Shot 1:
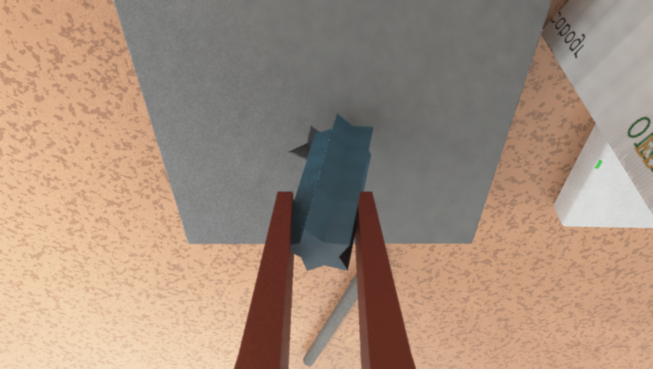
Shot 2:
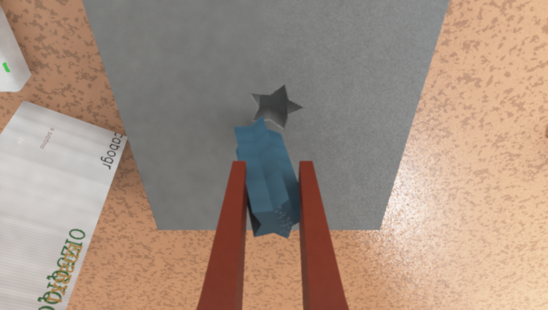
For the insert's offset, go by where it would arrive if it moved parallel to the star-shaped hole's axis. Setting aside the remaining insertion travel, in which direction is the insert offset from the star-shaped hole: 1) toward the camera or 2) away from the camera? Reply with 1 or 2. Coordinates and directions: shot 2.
2
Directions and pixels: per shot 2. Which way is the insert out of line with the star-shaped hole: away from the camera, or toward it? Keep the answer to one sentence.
It is out of line away from the camera.
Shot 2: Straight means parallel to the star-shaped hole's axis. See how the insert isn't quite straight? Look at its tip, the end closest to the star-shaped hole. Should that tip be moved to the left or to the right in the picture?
Right
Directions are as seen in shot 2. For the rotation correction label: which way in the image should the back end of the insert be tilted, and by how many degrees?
Left, 11°
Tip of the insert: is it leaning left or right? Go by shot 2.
Left.
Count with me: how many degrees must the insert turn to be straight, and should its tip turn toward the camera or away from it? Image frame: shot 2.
4 degrees, toward the camera.
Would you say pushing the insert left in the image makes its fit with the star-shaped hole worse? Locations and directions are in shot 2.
Yes
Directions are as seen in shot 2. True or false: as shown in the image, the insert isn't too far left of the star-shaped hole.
False
